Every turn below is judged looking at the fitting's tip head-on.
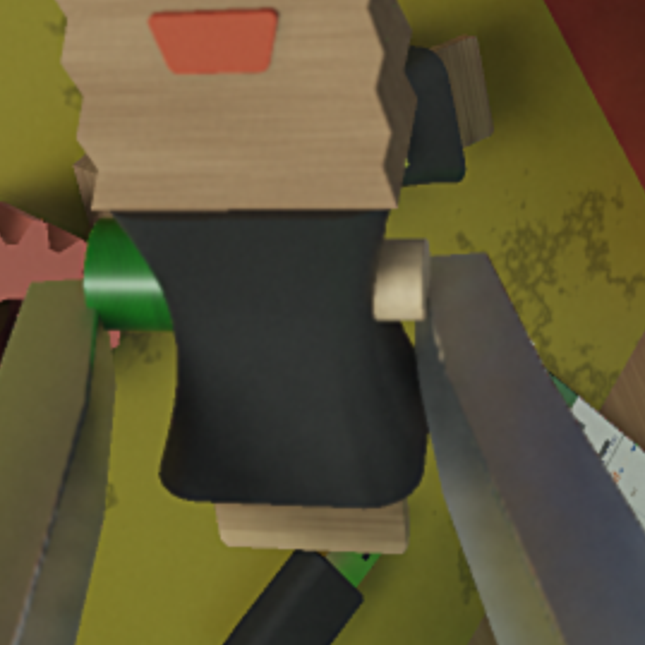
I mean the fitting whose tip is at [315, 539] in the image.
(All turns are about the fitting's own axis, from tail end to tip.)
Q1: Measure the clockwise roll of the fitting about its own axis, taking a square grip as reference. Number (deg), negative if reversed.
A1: -13
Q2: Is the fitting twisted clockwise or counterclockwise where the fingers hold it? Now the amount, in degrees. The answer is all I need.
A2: 13° counterclockwise
